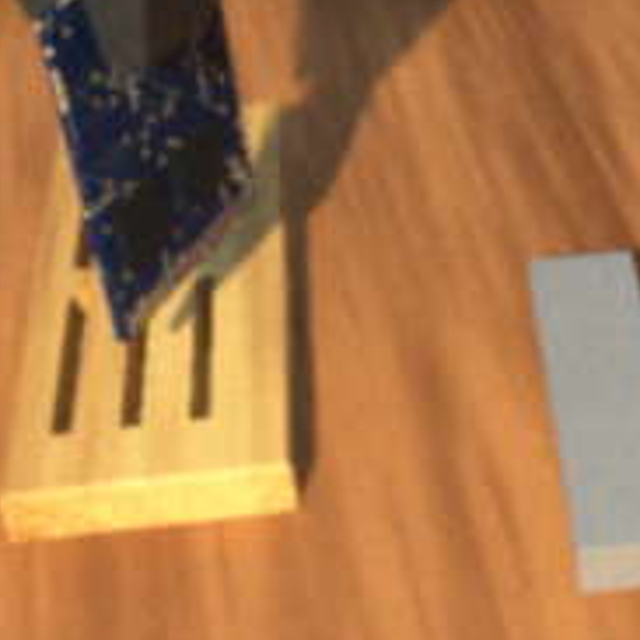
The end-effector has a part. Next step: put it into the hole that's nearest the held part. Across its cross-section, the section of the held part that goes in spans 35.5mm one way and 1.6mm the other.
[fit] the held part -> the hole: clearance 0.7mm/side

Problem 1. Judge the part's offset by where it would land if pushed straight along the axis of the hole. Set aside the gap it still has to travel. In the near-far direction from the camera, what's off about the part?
It's too far from the camera.
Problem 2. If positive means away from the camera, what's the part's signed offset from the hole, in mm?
+1.8 mm
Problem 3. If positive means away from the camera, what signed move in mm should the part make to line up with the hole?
-1.8 mm
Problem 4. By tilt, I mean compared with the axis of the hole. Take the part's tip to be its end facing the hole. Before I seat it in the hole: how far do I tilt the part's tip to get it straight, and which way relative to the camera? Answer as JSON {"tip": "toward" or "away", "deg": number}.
{"tip": "toward", "deg": 5}
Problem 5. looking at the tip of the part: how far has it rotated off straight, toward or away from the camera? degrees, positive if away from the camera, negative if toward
+5°
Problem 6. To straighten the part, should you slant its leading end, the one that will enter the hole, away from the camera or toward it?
toward
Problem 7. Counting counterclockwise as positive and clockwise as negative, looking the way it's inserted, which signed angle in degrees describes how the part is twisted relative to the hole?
-30°
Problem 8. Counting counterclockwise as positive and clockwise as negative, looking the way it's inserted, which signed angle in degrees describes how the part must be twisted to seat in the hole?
30°
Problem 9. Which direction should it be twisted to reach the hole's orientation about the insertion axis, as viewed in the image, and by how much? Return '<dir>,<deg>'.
counterclockwise,30
